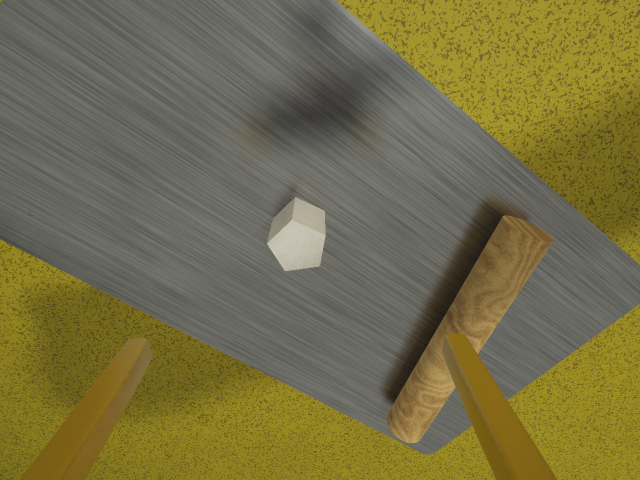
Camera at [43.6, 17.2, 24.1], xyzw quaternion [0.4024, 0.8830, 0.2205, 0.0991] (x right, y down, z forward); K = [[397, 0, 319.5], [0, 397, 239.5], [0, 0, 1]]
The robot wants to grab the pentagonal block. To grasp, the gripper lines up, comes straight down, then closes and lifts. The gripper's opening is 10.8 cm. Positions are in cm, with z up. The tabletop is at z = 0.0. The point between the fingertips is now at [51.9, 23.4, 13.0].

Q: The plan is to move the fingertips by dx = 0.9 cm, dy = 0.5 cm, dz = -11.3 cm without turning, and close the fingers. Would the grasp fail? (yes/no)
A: no
